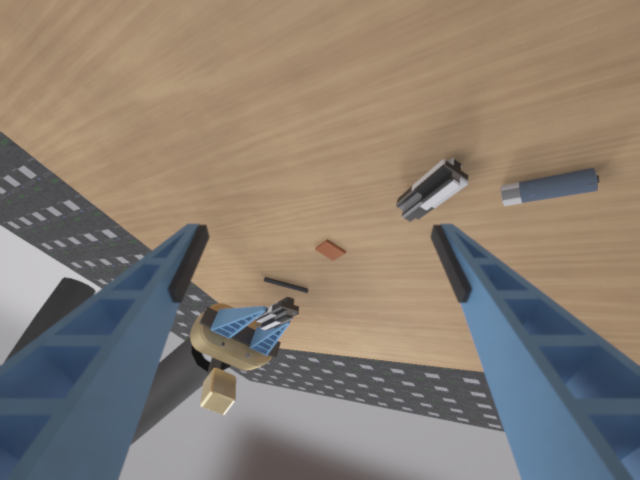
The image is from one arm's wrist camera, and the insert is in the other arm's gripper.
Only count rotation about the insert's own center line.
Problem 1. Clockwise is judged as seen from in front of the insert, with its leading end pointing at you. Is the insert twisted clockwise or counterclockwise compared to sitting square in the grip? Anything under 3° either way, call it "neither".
counterclockwise
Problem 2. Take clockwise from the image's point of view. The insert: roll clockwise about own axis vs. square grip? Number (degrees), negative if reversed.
-12
